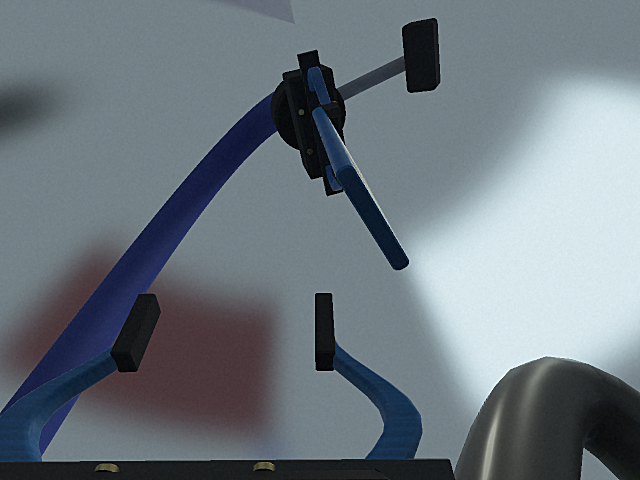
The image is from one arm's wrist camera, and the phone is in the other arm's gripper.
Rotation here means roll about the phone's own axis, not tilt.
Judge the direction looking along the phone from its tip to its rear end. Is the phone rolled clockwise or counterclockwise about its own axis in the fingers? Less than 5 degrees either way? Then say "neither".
Counterclockwise
